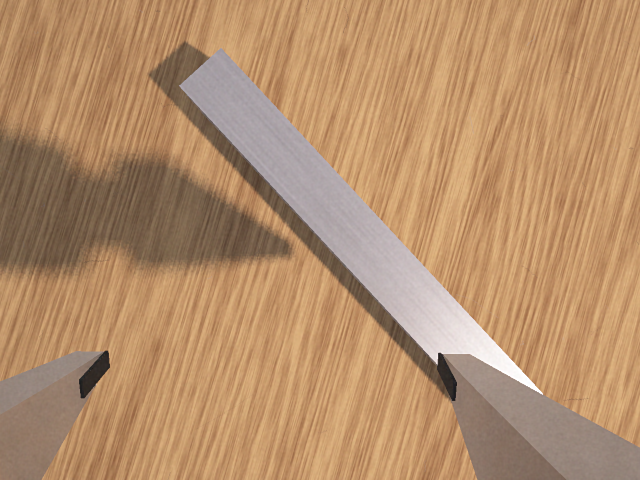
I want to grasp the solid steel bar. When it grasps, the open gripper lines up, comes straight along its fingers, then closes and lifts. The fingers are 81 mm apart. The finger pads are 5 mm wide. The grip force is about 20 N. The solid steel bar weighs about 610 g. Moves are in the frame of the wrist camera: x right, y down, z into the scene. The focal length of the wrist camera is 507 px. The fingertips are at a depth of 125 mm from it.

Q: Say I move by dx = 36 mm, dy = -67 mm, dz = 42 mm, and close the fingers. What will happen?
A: A finger hits the solid steel bar on the way in.
